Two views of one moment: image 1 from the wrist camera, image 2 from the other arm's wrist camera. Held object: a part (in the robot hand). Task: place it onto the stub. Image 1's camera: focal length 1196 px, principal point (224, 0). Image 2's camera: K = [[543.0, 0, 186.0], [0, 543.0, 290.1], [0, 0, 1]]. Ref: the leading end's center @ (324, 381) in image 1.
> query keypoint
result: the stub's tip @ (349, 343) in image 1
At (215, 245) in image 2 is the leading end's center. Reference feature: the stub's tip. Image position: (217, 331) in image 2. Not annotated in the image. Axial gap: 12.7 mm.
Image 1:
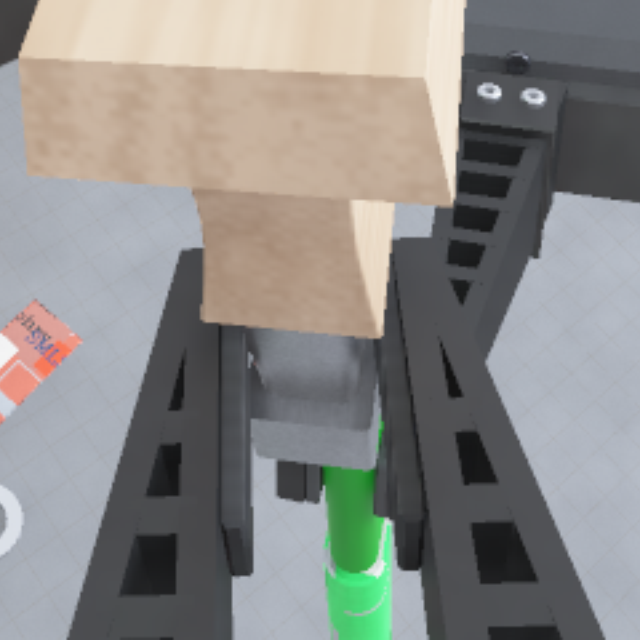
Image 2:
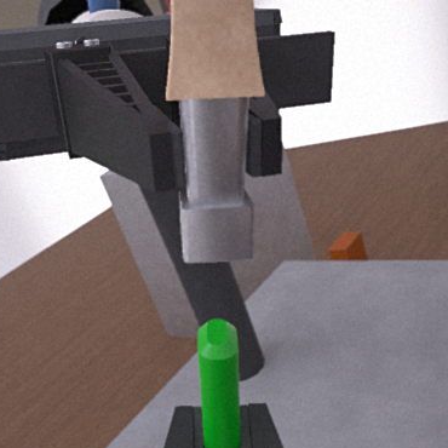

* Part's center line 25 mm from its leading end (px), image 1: (305, 269)
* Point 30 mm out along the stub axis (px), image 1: (343, 201)
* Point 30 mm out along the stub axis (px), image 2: (210, 182)
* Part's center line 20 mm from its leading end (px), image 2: (212, 146)
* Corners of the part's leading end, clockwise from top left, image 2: (181, 233), (241, 230), (254, 260), (184, 264)
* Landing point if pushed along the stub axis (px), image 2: (217, 300)
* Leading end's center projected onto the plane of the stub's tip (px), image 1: (328, 435)

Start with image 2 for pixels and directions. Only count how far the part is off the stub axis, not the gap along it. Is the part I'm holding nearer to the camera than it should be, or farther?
It's farther than it should be.

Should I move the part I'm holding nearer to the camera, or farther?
I should move it nearer.

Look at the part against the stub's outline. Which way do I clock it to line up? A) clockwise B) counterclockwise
A

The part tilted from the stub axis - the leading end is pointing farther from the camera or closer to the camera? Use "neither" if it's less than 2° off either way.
Closer

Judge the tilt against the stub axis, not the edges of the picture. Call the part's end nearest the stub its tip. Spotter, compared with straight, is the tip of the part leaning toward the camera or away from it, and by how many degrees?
Toward the camera, 4°

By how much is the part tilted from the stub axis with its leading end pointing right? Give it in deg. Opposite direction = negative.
-1

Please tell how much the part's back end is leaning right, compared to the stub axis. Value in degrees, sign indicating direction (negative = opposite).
1

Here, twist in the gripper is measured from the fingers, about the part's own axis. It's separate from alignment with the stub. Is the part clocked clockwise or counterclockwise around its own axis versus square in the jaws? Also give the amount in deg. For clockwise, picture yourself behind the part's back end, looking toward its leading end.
11° clockwise

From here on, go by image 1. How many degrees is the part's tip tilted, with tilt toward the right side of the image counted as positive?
2°

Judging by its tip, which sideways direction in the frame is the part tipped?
Right
